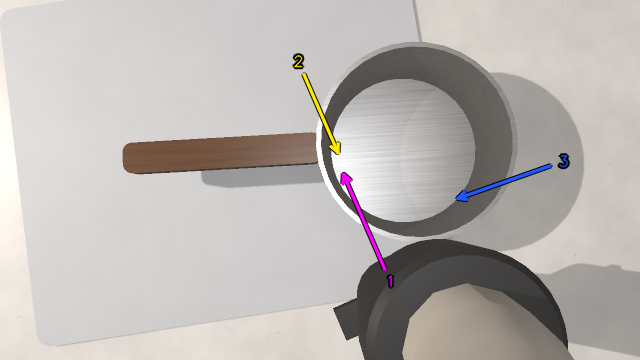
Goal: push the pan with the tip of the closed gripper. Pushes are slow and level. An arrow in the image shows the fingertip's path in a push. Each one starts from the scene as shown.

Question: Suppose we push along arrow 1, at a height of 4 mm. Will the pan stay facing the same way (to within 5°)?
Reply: No.

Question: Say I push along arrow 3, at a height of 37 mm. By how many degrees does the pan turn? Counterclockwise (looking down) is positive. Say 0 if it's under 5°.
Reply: -20

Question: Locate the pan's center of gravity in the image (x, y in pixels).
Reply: (395, 147)
